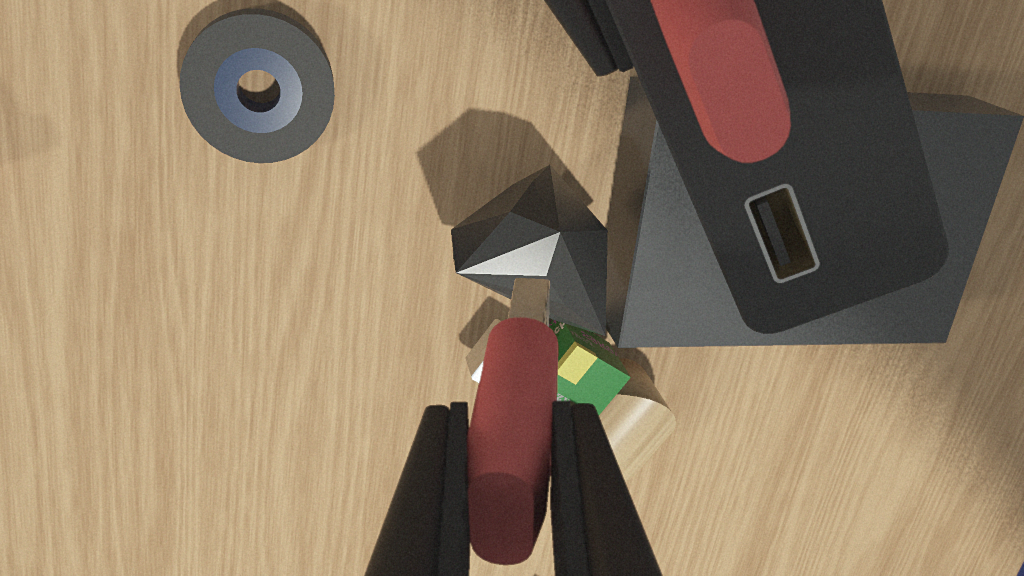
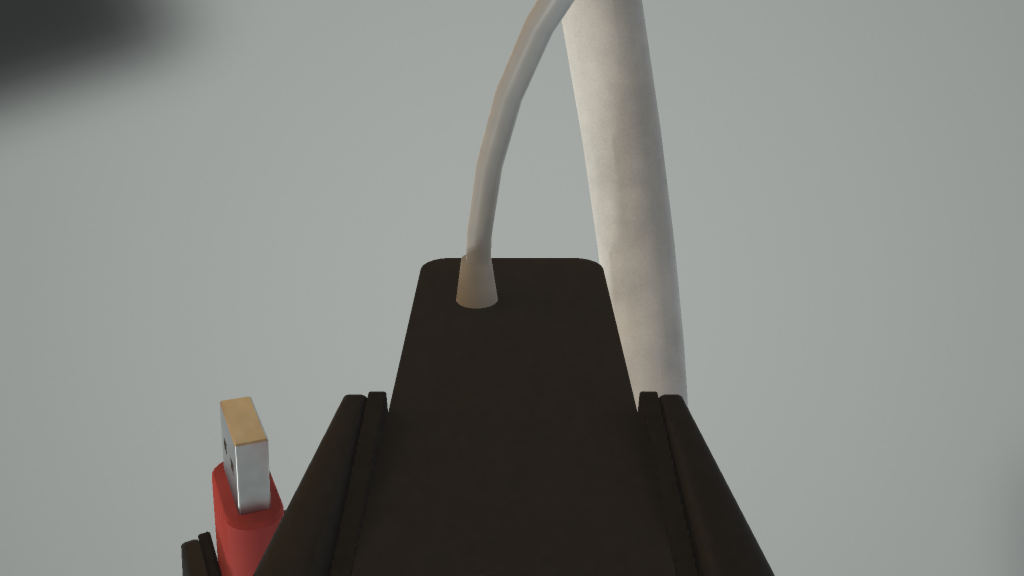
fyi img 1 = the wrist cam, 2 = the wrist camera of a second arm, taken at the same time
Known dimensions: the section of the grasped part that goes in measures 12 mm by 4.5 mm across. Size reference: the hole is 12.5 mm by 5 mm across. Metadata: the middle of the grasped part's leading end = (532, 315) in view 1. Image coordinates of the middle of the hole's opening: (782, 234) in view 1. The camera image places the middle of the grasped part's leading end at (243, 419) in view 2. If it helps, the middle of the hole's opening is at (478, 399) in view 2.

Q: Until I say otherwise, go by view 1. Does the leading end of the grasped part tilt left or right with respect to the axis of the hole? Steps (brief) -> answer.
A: Leading end at (532, 315)
30 mm back along its center line: (506, 483)
If it were straight, that would be at (528, 477)
The difference has a component of 22.7 px left
At about 9.47 px/mm, that's 22.7 / 9.47 = 2.4 mm
Its tail end leans asin(2.4 / 30) = 5° that way, so its leading end points right
Answer: Right
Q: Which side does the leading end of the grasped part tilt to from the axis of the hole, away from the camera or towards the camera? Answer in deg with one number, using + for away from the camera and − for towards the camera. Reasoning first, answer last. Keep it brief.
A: If it were straight, the grasped part would be seen about 34° from end-on
It's seen about 36° from end-on
Its tail end leans 36 - 34 = 2° away from the camera, so its leading end points towards the camera
Answer: -2
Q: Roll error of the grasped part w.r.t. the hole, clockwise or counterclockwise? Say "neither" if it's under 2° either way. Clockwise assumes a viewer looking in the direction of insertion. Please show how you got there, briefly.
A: Across its leading end, its midline runs from (515, 314) to (549, 316)
Matched to the hole, that would run from (517, 320) to (547, 310)
So it's rolled about 26° clockwise
Answer: Clockwise
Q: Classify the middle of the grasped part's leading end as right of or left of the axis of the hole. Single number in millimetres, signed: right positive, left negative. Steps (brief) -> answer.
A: Leading end at (532, 315), hole at (782, 234)
Gap along the axis ≈ 1.3 mm
Pushed straight in, it lands at (532, 310)
Its miss has a component of 259.8 px left
Scale that way ≈ 7.86 px/mm
Offset = 259.8 / 7.86 = 33.1 mm
Answer: -33.1
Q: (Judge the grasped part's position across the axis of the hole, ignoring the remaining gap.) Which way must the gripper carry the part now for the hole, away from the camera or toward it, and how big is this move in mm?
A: Toward the camera, 4.0 mm.
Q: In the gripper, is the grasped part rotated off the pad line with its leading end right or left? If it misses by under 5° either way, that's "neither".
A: Right
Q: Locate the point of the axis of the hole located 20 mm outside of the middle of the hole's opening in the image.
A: (824, 326)
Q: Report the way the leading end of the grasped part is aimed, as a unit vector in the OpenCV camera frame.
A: [0.11, -0.56, 0.82]
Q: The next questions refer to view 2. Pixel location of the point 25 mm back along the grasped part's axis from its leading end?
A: (250, 557)
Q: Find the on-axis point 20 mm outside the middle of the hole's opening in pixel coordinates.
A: (480, 511)
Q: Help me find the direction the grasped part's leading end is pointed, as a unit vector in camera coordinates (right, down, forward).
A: [0.08, -0.90, -0.42]
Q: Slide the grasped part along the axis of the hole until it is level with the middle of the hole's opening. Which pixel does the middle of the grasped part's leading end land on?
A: (242, 411)
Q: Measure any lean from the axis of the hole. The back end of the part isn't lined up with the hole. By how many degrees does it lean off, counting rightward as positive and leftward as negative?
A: -5°
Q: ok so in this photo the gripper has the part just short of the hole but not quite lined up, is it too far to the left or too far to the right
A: too far to the left
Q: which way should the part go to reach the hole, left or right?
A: right
